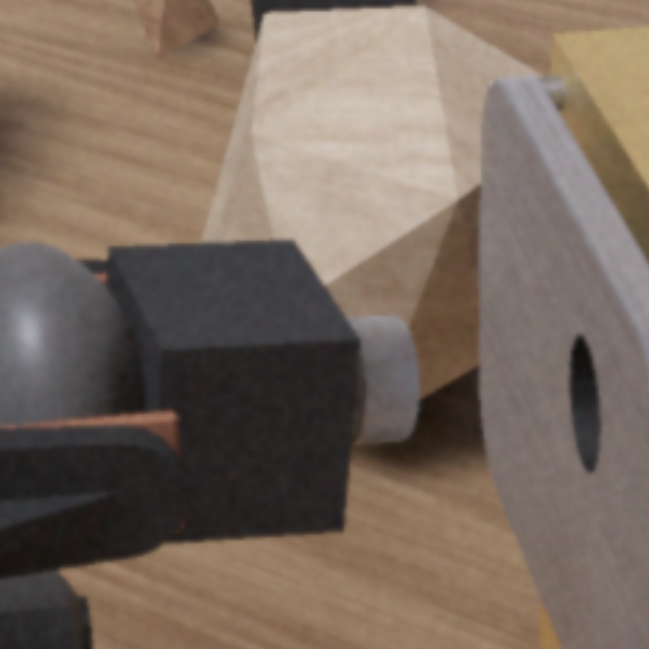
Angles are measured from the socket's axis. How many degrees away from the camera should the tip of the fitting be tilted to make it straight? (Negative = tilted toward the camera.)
-9°
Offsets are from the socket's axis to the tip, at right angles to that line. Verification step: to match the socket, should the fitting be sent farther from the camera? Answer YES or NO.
YES
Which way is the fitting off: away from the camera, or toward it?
toward
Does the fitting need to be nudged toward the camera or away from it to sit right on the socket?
Away from it
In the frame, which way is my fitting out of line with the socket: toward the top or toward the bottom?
top
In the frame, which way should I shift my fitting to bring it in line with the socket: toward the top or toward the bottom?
bottom
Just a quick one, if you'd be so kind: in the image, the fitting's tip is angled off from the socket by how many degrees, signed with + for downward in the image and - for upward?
+2°
